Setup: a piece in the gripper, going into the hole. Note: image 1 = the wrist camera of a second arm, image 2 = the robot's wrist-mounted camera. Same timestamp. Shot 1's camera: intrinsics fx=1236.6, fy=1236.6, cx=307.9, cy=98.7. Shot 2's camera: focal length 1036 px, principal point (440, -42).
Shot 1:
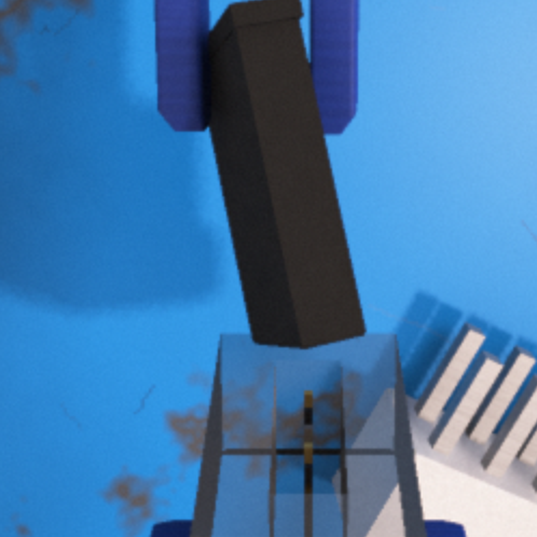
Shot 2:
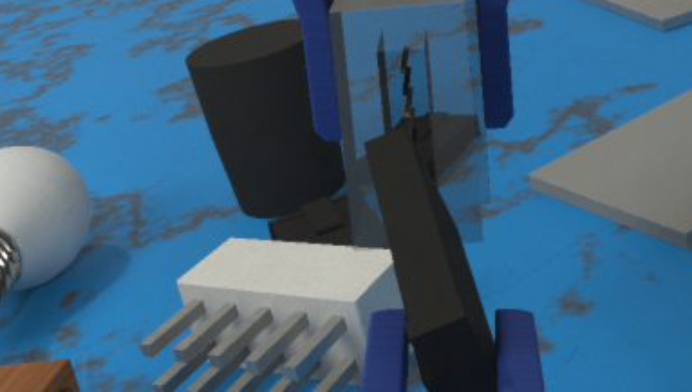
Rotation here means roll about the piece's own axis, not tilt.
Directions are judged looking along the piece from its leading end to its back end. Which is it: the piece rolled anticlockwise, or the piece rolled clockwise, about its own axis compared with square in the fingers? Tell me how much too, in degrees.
18 degrees clockwise
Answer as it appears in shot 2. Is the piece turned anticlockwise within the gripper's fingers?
yes
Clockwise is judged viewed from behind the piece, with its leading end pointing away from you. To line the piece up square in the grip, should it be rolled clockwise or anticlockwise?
clockwise
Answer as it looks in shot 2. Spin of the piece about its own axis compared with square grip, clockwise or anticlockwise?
anticlockwise
